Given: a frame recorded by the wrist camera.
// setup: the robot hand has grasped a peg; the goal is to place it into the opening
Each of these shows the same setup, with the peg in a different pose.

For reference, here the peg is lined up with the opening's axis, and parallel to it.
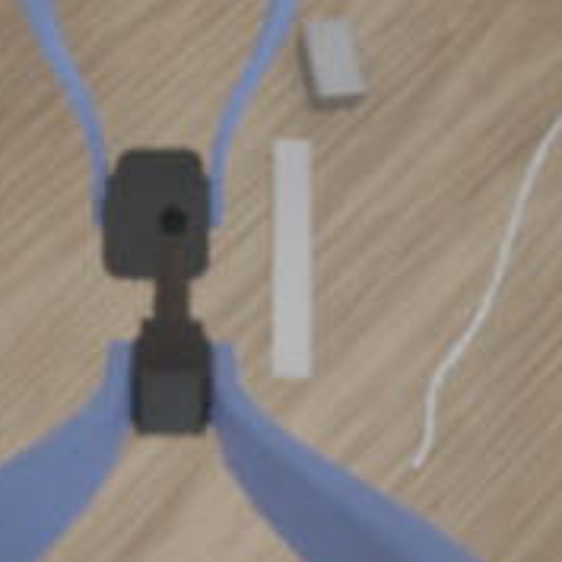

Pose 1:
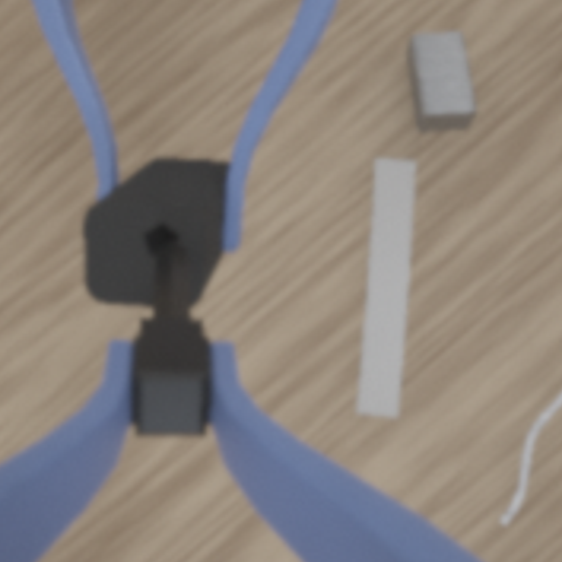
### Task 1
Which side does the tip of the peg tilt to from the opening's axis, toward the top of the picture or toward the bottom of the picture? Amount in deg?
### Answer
1 degree up
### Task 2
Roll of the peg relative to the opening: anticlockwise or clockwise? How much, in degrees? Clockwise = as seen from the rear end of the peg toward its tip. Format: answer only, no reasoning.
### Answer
0 degrees
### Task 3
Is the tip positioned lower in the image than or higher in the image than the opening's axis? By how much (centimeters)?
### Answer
0.30 cm lower
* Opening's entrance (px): (161,241)
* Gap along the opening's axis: 0.08 cm

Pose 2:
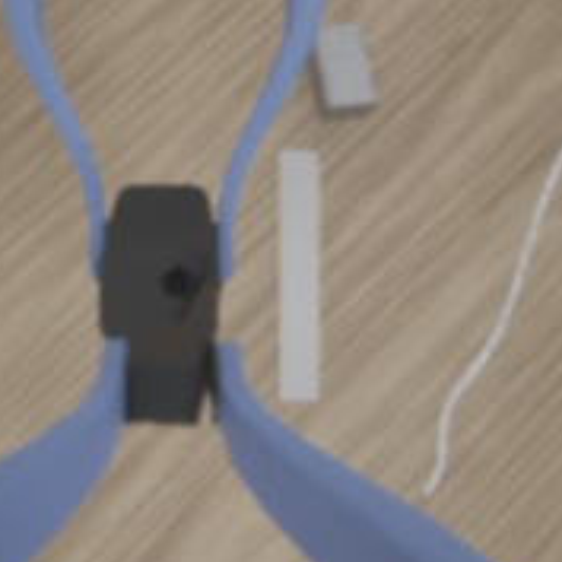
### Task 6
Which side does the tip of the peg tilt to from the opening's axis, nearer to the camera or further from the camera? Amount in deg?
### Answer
8 degrees further
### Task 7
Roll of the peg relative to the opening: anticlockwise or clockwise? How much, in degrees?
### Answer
0 degrees
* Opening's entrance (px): (177,283)
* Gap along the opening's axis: 0.24 cm
